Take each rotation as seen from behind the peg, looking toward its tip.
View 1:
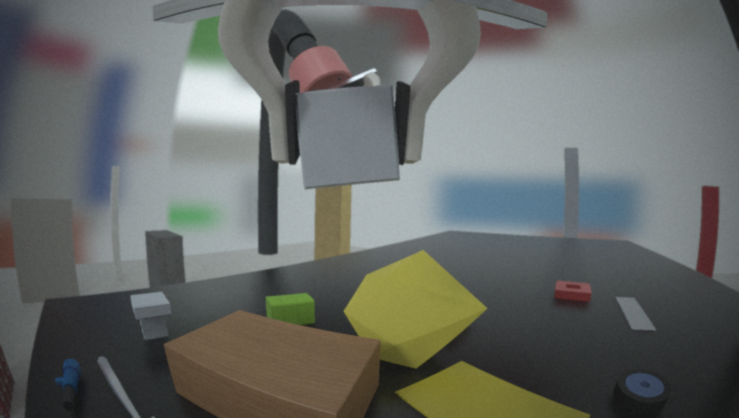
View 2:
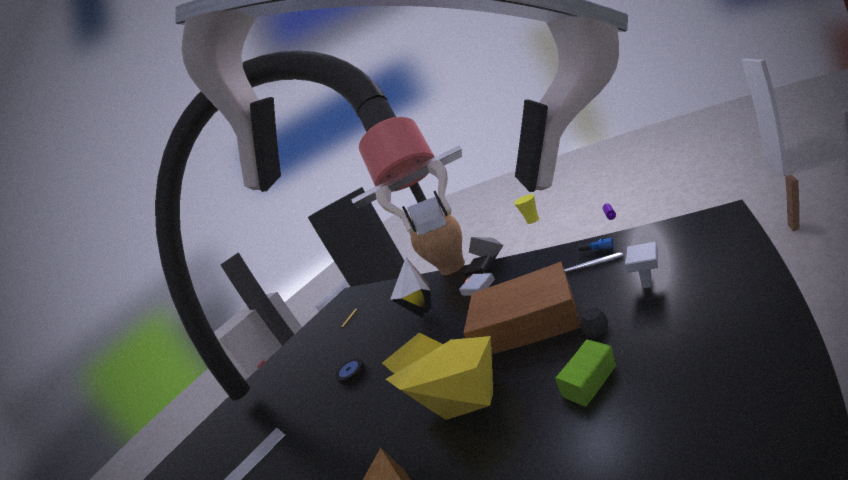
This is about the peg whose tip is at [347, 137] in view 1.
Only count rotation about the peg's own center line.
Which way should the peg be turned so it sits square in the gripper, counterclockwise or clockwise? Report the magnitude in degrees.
clockwise, 6°
